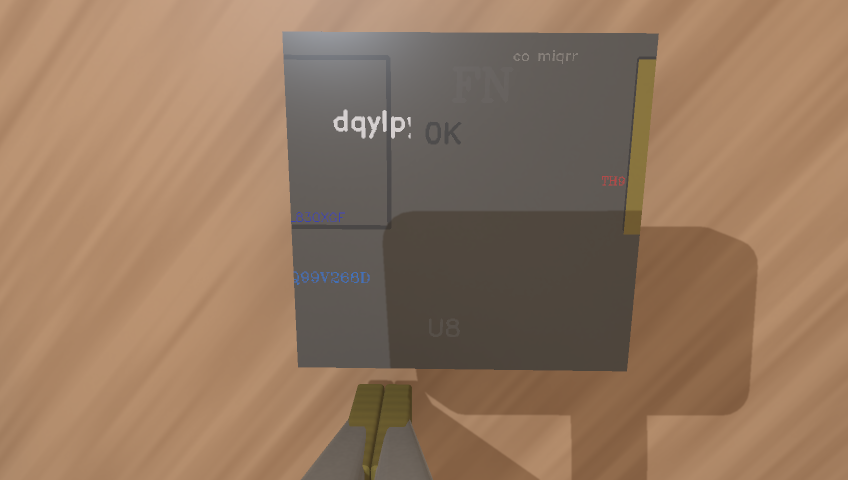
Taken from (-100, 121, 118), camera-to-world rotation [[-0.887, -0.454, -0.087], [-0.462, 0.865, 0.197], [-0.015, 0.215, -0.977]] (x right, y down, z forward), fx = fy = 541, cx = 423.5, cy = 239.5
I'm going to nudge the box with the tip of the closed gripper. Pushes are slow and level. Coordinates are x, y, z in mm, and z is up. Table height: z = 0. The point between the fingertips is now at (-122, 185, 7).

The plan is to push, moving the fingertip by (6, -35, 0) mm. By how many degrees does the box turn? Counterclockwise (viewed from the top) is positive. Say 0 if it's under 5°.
0
